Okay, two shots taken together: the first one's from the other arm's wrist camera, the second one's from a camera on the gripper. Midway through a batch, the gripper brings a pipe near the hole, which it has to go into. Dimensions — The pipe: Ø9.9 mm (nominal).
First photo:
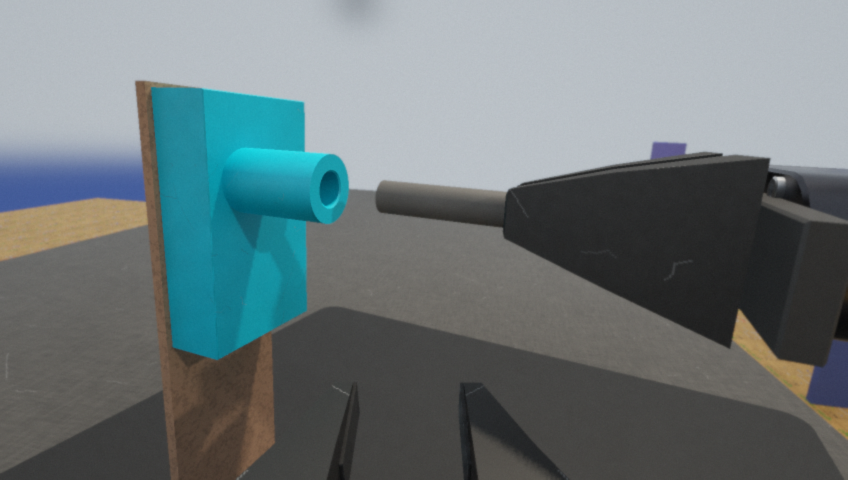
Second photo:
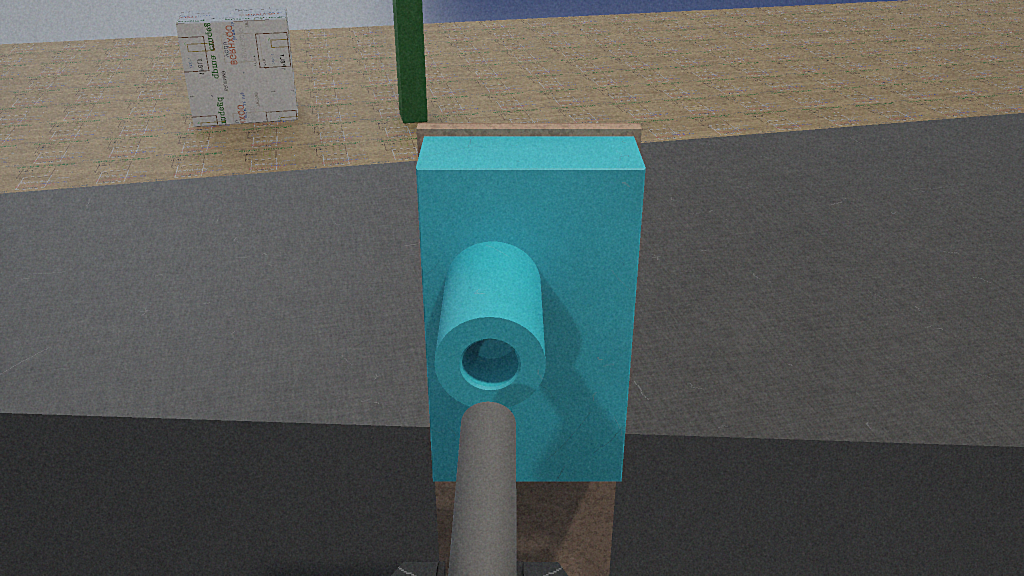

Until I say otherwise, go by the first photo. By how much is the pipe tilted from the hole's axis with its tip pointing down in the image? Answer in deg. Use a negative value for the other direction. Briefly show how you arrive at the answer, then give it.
Tip at [383, 196]
30 mm back along its center line: [480, 207]
If it were straight, that would be at [480, 206]
The difference has a component of 0.3 px down in the image
At about 3.64 px/mm, that's 0.3 / 3.64 = 0.1 mm
Its back end leans asin(0.1 / 30) = 0° that way
Answer: 0
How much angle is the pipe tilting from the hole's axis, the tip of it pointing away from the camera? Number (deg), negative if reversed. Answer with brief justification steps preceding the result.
Tip at [383, 196]
30 mm back along its center line: [480, 207]
If it were straight, that would be at [480, 206]
The difference has a component of 0.1 px closer to the camera
At about 0.9 px/mm, that's 0.1 / 0.9 = 0.1 mm
Its back end leans asin(0.1 / 30) = 0° that way
Answer: 0
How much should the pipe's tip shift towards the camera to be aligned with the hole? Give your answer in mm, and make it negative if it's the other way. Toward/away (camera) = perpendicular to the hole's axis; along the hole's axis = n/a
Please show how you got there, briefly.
The first photo: tip at [383, 196], hole at [330, 189]
The second photo: tip at [488, 424], hole at [490, 364]
Let g be the gap along the axis, d the offset away from the first photo's camera, and s the offset downward in the first photo
s ≈ 0.5 mm
In the first photo it looks 15.4 mm out along the axis: 0.84 g + 0.54 d = 15.4
In the second photo it looks 0.1 mm across the axis (right is positive): 0.99 d - 0.11 s = 0.1
Solving: g = 18.2 mm, d = 0.2 mm
Answer: 0.2
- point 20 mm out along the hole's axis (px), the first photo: [388, 195]
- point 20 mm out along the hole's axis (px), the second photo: [487, 427]
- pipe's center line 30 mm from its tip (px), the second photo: [483, 547]
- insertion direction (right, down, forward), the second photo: [0.00, -0.48, 0.88]
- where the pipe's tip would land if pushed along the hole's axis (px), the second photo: [490, 367]
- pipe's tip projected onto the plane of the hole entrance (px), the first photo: [330, 191]
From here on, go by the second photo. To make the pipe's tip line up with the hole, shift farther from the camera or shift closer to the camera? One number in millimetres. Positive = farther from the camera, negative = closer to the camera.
-0.5
